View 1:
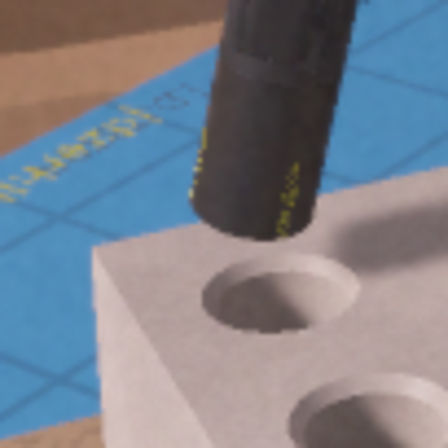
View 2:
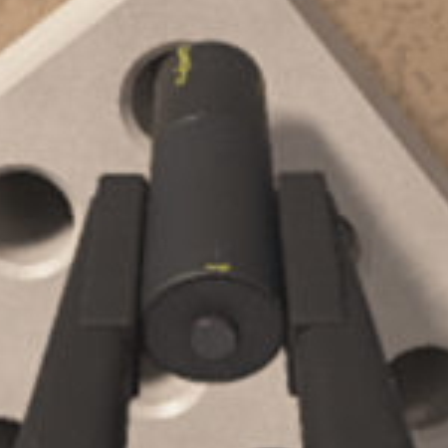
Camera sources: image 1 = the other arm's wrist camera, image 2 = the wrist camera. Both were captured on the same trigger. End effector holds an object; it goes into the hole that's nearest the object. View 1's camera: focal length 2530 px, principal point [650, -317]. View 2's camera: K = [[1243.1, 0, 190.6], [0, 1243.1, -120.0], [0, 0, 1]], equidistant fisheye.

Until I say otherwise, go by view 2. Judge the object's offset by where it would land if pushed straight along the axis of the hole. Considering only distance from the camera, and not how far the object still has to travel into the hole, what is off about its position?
It is too close to the camera
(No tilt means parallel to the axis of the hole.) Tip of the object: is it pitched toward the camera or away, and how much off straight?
Toward, 13°
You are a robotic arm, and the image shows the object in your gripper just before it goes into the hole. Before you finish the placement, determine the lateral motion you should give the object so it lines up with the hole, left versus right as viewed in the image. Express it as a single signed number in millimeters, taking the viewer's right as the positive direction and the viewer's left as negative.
-3.5 mm
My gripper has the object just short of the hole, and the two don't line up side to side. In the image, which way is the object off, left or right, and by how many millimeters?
Right, 3.5 mm
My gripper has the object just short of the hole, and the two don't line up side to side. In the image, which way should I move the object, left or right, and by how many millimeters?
Left, 3.5 mm
